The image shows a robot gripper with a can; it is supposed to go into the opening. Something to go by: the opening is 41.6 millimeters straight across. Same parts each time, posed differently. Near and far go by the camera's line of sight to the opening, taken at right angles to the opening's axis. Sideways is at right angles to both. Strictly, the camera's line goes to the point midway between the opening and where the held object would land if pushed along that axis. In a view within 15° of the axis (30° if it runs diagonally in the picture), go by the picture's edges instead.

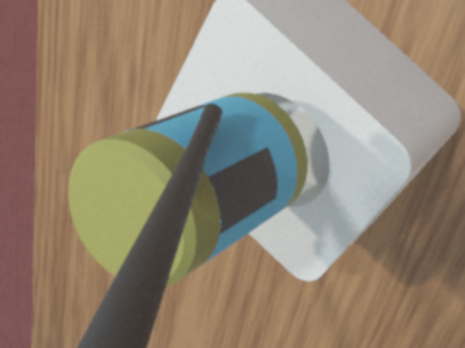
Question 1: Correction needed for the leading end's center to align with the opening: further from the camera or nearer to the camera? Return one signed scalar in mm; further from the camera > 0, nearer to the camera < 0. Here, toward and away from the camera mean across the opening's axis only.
+6.0

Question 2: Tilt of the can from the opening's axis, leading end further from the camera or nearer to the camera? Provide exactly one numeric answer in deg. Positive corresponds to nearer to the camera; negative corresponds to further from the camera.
-5
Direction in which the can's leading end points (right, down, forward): [0.41, -0.33, 0.85]

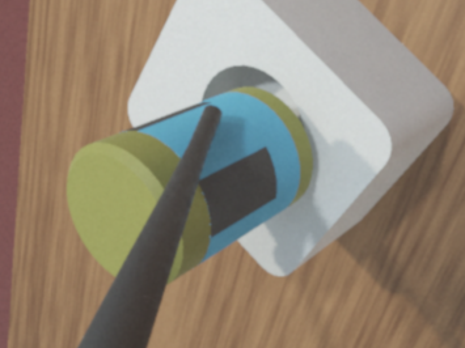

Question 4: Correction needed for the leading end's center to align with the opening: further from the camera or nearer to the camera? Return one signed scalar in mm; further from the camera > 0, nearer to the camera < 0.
+3.4

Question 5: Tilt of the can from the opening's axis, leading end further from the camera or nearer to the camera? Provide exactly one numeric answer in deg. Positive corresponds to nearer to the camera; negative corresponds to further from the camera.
+2
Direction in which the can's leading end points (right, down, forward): [0.50, -0.37, 0.79]

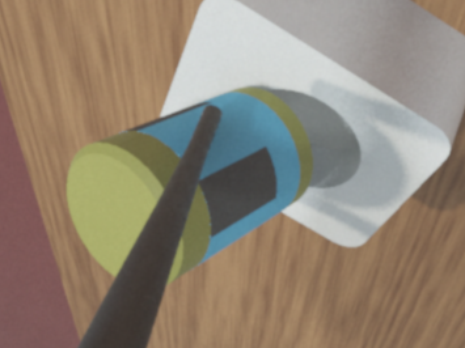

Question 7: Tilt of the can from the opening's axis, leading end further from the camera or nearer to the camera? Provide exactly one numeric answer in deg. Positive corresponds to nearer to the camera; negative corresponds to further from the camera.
-11
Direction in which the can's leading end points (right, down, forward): [0.50, -0.37, 0.79]

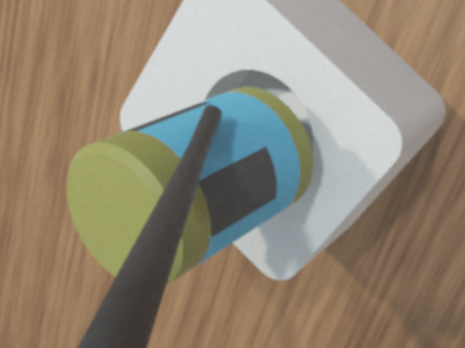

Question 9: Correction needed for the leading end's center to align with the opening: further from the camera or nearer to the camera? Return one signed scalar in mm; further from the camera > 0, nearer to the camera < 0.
+4.2

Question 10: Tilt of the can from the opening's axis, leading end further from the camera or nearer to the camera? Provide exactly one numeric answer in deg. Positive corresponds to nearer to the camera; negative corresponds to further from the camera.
+10
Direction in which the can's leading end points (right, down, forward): [0.50, -0.37, 0.79]
